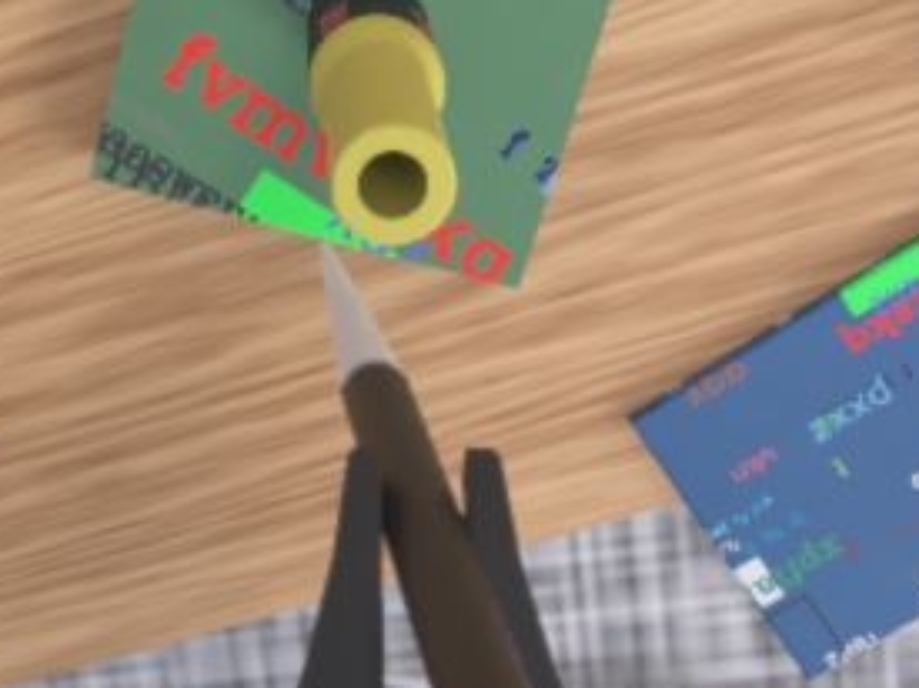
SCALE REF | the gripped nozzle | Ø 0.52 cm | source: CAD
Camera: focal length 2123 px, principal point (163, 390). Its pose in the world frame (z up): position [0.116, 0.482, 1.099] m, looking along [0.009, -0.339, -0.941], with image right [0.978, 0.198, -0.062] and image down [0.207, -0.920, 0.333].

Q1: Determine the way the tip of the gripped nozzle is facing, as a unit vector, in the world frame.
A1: [-0.09, -0.01, -1.00]
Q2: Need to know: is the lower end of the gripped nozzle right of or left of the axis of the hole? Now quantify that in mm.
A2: left, 6.3 mm
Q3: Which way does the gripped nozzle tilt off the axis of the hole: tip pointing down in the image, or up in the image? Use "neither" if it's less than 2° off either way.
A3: neither
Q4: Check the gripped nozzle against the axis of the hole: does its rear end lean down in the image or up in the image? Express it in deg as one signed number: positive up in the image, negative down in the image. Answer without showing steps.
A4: 0
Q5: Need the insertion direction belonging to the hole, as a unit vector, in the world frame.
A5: [0.00, 0.00, -1.00]
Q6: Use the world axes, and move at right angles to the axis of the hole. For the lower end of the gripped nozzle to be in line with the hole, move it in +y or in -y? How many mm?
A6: +y, 7.0 mm
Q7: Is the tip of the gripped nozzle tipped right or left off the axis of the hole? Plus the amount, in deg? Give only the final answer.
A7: left, 5°
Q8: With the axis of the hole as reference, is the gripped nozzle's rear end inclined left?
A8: no
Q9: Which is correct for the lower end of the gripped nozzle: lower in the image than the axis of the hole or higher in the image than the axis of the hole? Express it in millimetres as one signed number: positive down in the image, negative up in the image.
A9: 5.9
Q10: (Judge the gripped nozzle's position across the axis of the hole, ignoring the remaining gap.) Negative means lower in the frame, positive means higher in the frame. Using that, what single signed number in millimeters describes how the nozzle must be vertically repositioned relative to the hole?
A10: +5.9 mm
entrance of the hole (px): (392, 185)
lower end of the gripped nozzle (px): (323, 244)
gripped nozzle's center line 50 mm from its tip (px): (390, 433)
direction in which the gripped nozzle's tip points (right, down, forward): [-0.03, -0.34, 0.94]
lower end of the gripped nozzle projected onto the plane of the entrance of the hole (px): (323, 244)
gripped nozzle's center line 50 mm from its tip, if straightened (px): (330, 429)
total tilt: 5°
